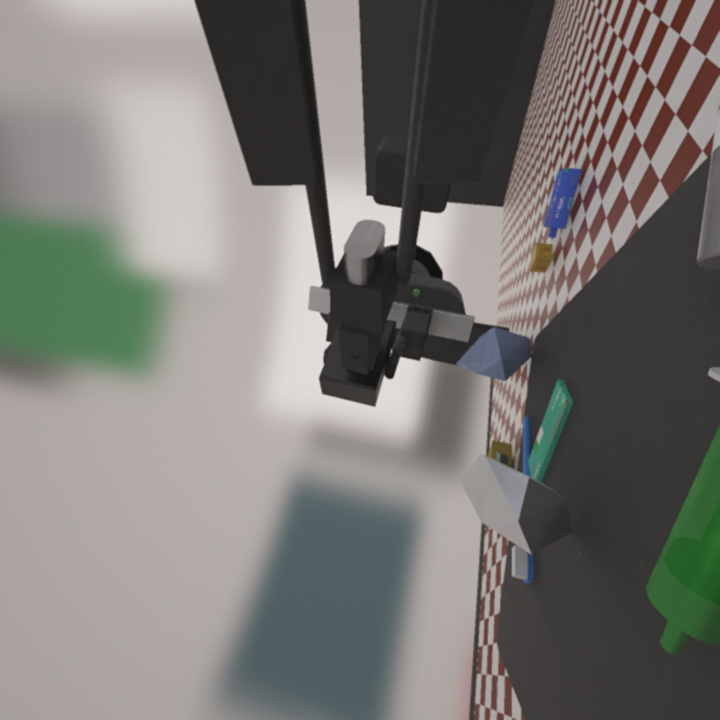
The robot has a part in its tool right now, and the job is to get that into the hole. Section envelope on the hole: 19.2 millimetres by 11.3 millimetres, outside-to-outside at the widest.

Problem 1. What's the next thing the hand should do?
Twist the part 3° counterclockwise, as seen from its rear end. Then slide it straight in.
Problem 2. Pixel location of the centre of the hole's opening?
(364, 356)
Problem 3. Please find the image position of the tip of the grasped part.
(364, 356)
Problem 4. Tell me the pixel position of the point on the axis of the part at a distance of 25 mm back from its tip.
(364, 320)
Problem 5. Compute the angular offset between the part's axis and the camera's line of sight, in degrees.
34
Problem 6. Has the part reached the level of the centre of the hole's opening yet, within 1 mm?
yes
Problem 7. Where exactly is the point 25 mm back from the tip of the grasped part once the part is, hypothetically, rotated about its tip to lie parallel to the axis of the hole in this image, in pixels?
(364, 320)
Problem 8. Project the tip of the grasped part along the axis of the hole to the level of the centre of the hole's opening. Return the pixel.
(364, 356)
